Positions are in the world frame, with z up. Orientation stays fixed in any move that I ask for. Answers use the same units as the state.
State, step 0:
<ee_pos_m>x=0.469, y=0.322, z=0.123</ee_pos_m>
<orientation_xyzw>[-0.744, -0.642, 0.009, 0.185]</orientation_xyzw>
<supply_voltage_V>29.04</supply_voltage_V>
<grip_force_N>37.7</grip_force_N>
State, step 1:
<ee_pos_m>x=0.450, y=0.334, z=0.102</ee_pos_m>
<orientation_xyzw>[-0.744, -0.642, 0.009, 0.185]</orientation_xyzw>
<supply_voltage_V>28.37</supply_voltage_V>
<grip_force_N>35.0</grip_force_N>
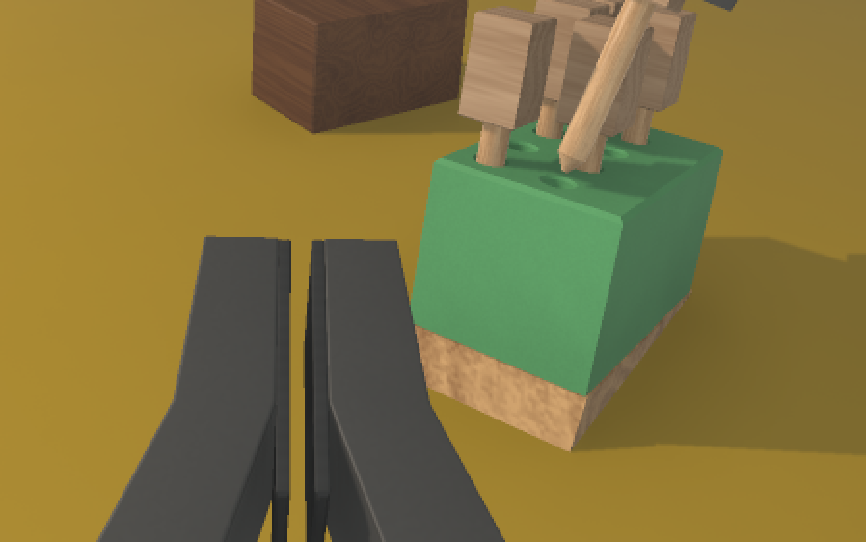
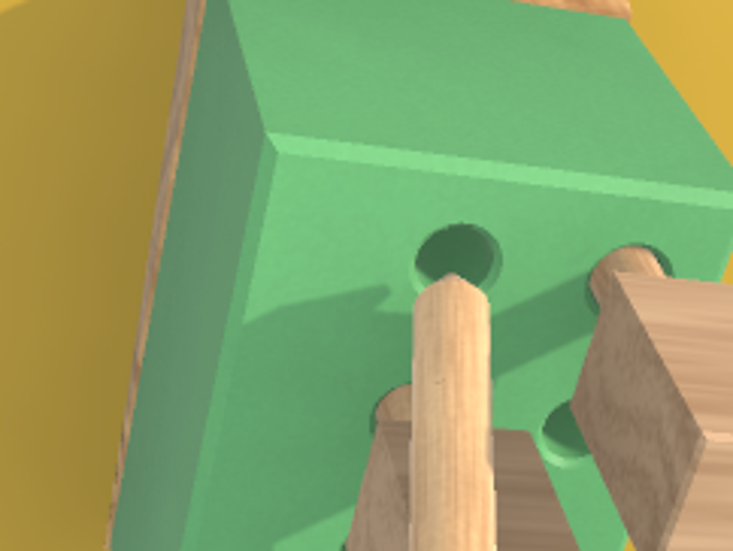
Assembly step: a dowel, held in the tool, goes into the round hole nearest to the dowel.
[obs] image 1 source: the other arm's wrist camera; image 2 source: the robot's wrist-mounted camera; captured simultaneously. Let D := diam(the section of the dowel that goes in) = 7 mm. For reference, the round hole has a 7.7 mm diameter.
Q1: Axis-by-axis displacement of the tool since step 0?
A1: x=-0.019, y=0.012, z=-0.021
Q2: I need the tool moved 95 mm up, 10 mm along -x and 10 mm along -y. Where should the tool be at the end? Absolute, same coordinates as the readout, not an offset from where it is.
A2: x=0.440, y=0.324, z=0.197
